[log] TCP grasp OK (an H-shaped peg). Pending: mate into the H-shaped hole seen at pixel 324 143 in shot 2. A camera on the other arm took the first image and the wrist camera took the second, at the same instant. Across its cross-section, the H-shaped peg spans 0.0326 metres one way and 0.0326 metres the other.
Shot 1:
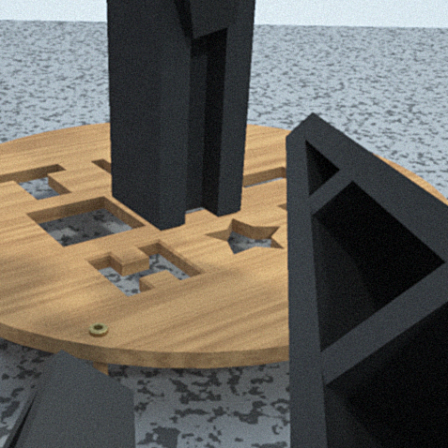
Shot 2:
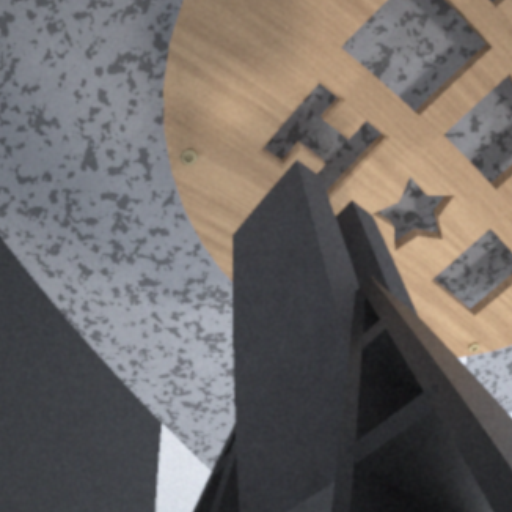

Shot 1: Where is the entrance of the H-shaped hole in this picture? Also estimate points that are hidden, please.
(144, 265)
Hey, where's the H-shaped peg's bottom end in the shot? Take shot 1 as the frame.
(175, 206)
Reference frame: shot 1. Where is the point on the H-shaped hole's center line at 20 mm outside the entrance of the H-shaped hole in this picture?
(143, 218)
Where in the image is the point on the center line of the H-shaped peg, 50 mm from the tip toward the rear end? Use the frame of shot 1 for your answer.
(178, 58)
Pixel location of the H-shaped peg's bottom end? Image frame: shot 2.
(302, 222)
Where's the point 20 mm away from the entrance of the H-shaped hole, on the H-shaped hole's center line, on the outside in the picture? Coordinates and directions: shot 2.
(332, 163)
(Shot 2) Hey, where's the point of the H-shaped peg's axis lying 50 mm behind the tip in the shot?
(326, 325)
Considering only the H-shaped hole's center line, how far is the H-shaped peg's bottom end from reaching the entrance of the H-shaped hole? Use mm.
31.6 mm
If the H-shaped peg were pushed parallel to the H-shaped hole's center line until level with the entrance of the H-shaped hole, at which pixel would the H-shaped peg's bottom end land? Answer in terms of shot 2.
(294, 182)
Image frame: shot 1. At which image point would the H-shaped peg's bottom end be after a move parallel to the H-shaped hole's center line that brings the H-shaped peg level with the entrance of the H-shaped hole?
(174, 284)
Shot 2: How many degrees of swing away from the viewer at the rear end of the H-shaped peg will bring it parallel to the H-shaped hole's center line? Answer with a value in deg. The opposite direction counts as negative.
-1
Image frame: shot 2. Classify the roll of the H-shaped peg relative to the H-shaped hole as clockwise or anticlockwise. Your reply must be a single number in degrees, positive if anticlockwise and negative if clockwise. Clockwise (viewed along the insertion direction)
-1
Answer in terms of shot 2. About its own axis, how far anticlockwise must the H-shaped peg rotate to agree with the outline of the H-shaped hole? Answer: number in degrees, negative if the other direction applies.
1
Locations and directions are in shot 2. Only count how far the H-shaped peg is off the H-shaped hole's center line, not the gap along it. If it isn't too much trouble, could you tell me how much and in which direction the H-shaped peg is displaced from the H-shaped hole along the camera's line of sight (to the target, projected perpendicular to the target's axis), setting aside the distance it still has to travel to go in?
12.4 mm away from the camera
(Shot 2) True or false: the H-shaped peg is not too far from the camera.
False
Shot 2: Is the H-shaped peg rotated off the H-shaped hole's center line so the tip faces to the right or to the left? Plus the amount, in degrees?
Left, 1°
